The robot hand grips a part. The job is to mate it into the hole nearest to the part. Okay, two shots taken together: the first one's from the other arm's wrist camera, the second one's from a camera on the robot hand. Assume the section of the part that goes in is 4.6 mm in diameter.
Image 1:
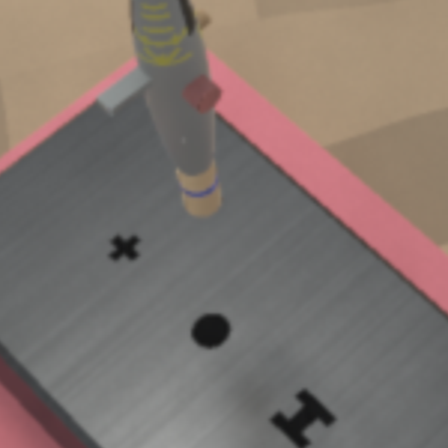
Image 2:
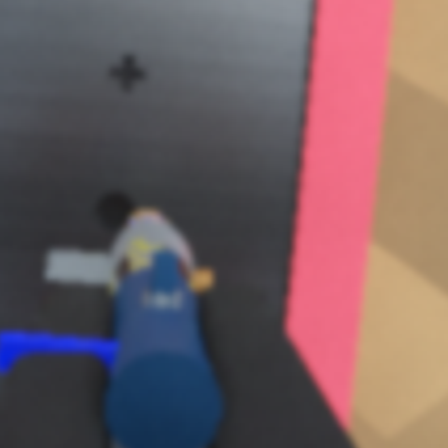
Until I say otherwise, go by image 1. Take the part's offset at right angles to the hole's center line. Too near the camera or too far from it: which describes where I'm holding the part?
Too far from it.

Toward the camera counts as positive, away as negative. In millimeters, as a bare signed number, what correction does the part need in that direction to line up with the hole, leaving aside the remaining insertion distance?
3

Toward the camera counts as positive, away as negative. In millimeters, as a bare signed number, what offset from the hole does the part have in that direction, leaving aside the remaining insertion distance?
-3

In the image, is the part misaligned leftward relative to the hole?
No
